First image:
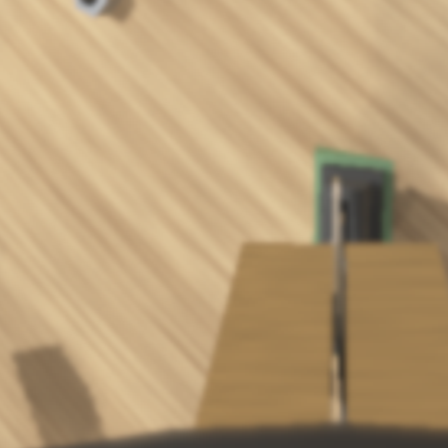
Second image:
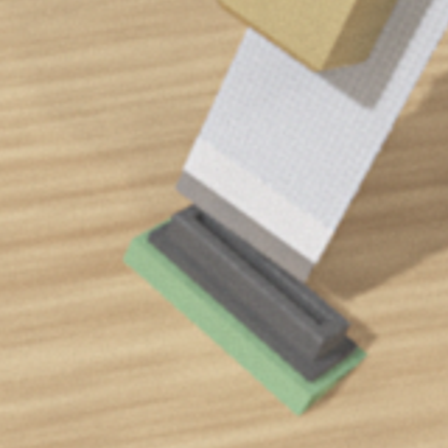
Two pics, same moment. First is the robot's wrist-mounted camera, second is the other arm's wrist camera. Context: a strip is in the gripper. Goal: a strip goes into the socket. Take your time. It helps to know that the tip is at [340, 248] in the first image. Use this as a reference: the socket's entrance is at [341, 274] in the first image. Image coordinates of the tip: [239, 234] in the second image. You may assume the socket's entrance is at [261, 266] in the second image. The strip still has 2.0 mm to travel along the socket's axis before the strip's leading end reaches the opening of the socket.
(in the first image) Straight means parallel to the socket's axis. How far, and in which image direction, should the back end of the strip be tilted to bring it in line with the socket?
15° to the left
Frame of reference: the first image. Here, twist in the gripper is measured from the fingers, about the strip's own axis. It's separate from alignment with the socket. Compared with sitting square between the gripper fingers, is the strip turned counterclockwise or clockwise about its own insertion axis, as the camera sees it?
Counterclockwise
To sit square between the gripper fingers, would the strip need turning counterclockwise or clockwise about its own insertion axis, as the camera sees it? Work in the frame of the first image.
Clockwise
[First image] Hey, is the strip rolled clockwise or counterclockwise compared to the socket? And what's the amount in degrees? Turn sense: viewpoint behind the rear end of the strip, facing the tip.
5 degrees counterclockwise
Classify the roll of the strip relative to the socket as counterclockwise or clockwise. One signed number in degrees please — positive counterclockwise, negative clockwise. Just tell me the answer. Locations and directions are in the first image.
5
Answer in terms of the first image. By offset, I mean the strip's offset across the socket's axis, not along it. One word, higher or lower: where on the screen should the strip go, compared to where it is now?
lower
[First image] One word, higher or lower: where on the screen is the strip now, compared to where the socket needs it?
higher
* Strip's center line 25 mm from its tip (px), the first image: [340, 303]
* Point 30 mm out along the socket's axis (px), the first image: [290, 345]
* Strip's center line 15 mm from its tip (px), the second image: [279, 155]
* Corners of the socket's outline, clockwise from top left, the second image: [194, 216], [203, 211], [330, 318], [321, 324]
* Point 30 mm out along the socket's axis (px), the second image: [320, 120]
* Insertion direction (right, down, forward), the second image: [-0.20, 0.60, 0.78]
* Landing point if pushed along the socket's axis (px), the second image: [236, 243]
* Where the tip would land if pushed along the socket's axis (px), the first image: [343, 244]
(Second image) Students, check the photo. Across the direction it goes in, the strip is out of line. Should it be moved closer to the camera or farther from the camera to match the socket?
Closer
